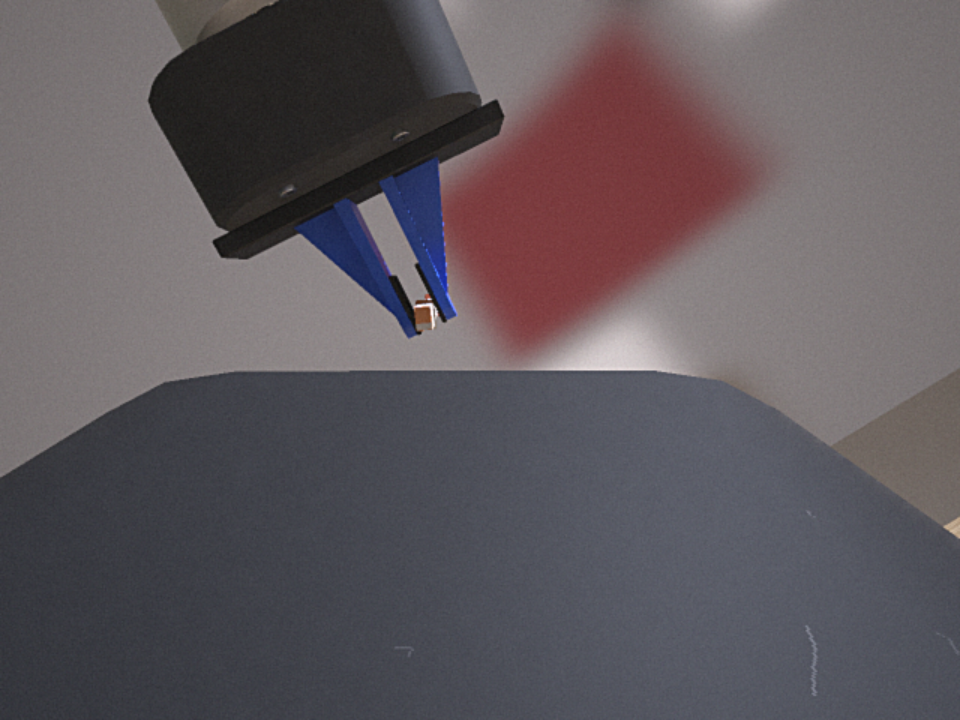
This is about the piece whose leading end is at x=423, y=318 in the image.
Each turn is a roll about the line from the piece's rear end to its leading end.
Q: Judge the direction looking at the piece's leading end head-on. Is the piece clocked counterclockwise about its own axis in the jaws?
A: No
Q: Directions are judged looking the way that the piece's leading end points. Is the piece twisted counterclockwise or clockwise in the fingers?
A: Counterclockwise
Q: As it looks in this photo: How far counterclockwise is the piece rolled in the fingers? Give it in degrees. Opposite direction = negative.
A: -20.2
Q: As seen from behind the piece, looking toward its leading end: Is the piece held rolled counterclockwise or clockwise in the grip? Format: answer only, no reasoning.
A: Counterclockwise
